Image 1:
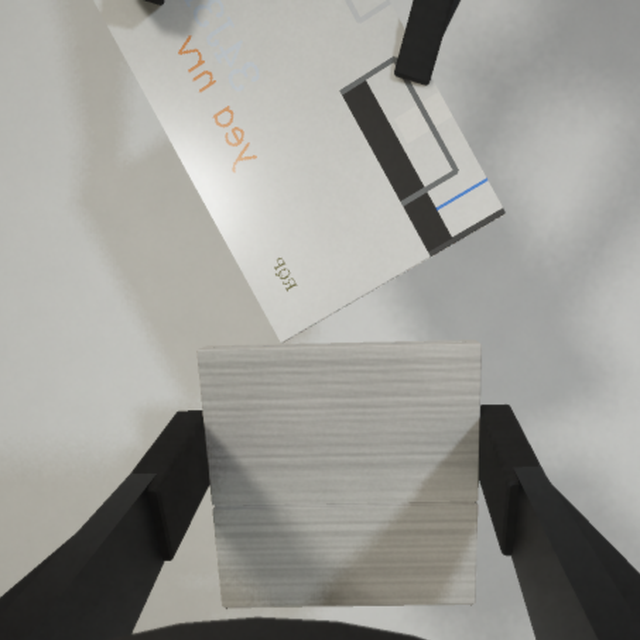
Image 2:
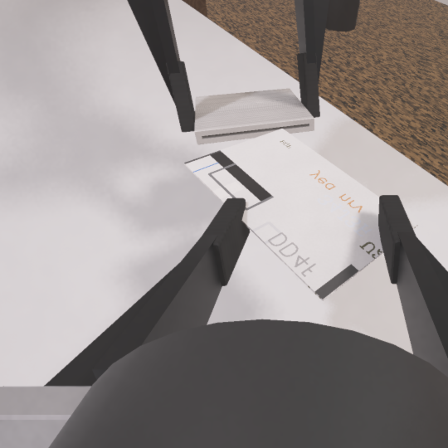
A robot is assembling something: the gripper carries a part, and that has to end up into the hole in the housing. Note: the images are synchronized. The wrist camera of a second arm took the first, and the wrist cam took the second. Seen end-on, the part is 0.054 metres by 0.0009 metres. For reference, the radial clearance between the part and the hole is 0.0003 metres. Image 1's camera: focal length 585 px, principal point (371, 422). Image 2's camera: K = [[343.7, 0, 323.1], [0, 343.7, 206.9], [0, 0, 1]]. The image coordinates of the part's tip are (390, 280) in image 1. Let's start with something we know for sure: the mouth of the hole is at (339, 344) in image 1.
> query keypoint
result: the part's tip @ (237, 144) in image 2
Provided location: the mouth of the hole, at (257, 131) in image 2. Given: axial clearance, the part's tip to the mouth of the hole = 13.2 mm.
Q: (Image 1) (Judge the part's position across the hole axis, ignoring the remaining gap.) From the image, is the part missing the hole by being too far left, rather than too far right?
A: No
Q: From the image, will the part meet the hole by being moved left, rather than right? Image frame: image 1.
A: Yes
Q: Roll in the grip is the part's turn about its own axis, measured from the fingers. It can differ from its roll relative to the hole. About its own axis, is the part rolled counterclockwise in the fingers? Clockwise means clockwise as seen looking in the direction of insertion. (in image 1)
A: no
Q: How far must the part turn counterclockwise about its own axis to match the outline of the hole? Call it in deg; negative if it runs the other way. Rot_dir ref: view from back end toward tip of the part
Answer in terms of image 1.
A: 3
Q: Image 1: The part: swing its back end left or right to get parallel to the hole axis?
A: right
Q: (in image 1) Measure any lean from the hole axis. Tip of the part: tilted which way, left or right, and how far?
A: 27° to the right
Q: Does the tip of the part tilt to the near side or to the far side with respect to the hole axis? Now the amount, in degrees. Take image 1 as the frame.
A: 15 deg to the near side
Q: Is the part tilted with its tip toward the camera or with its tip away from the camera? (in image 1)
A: It's tilted 15° with its tip toward the camera.
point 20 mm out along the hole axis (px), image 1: (336, 248)
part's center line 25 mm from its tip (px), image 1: (333, 176)
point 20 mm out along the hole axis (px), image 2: (263, 146)
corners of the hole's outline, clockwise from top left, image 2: (203, 135), (307, 123), (307, 126), (204, 138)
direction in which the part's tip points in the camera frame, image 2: [-0.69, -0.56, 0.46]
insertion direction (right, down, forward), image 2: [-0.29, -0.53, 0.80]
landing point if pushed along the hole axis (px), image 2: (235, 134)
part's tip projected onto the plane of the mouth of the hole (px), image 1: (391, 343)
